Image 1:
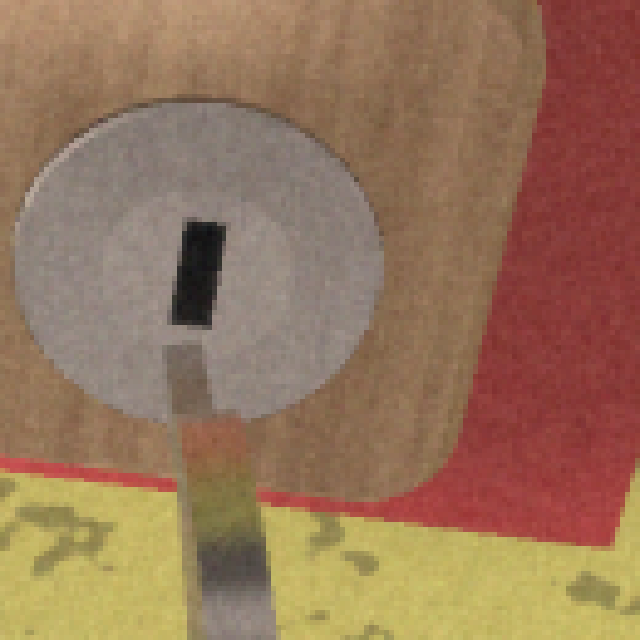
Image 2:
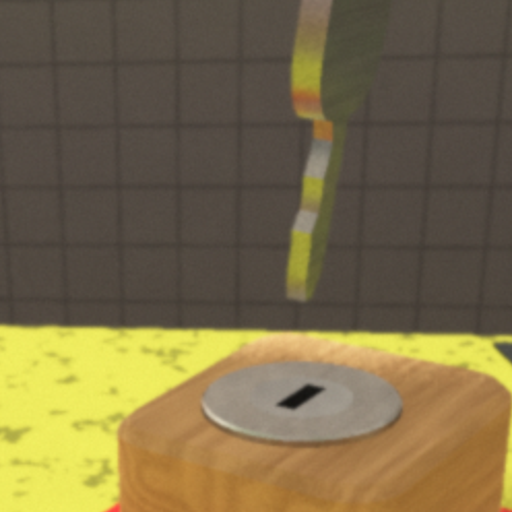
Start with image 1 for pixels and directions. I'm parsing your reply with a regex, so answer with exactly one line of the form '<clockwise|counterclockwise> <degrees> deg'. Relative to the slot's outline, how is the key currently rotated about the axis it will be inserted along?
counterclockwise 12 deg

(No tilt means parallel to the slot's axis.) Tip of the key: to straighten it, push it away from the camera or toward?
Toward

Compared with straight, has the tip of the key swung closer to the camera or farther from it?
farther

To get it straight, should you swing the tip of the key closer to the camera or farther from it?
closer

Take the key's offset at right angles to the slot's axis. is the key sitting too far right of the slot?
no

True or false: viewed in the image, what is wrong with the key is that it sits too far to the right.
False

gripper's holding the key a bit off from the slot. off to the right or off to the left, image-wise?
to the left

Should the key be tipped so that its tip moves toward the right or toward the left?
Its tip should move toward the right.

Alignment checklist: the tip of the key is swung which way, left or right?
left

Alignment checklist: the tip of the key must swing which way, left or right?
right
